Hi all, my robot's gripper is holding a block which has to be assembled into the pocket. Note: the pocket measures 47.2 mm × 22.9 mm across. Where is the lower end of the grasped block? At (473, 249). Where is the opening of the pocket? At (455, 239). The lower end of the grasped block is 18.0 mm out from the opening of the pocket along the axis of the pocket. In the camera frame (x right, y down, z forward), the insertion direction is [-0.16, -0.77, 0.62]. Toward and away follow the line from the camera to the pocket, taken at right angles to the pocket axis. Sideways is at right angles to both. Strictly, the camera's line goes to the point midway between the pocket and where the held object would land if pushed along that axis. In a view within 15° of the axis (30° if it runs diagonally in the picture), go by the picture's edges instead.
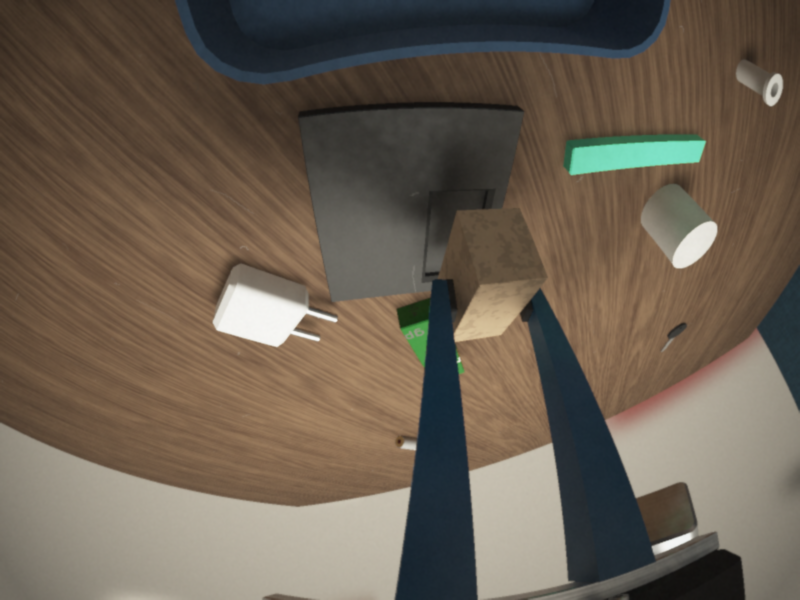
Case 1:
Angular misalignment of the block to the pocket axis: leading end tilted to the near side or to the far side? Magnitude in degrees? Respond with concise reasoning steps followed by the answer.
If it were straight, the block would be seen about 47° from end-on
It's seen about 59° from end-on
Its rear end leans 59 - 47 = 12° to the far side, so its leading end points to the near side
=> near side, 12°

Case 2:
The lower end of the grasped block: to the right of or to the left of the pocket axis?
right

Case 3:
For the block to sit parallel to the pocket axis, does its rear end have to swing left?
no

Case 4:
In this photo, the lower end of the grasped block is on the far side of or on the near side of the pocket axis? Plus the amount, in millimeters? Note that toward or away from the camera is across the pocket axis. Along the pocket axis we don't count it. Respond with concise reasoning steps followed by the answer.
Leading end at (473, 249), pocket at (455, 239)
Gap along the axis ≈ 18.0 mm
Pushed straight in, it lands at (459, 219)
Its miss has a component of 16.7 px to the near side
Scale that way ≈ 1.74 px/mm
Offset = 16.7 / 1.74 = 9.6 mm
=> near side, 9.6 mm

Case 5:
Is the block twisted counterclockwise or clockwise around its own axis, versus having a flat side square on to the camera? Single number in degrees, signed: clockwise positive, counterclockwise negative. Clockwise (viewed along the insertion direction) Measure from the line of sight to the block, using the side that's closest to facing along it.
23
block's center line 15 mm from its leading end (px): (483, 284)
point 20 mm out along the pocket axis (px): (469, 273)
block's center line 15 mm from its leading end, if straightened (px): (486, 278)
